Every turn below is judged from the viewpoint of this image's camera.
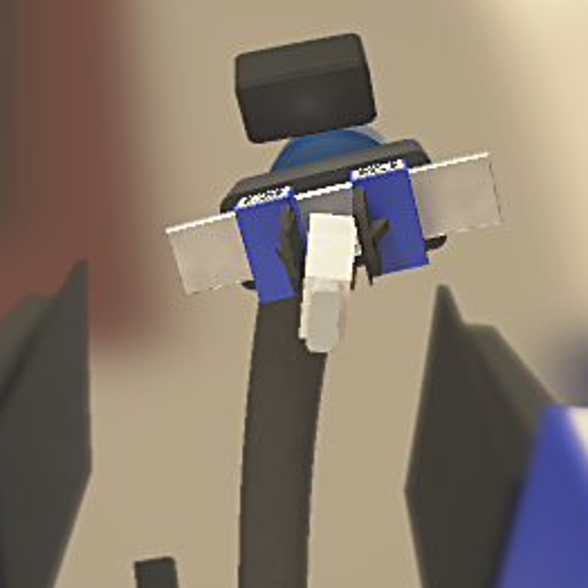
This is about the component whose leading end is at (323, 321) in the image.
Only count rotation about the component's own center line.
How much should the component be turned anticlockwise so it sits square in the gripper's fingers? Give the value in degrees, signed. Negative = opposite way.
+20
